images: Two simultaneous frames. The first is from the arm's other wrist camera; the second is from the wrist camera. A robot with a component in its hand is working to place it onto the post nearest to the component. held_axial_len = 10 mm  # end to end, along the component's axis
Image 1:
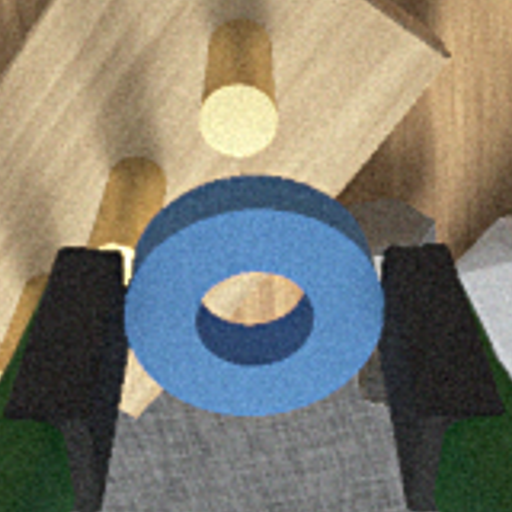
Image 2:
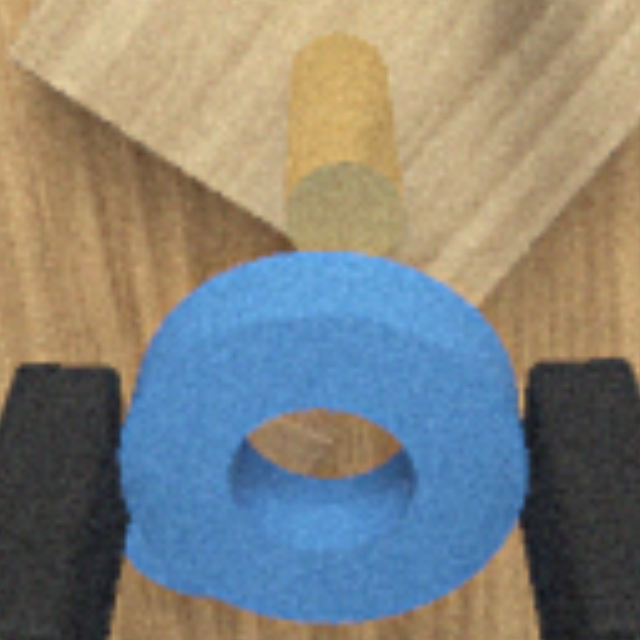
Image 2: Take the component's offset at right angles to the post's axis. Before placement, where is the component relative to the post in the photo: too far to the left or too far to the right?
It's too far to the left.
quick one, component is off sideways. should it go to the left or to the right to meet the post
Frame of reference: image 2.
to the right
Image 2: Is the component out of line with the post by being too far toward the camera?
Yes
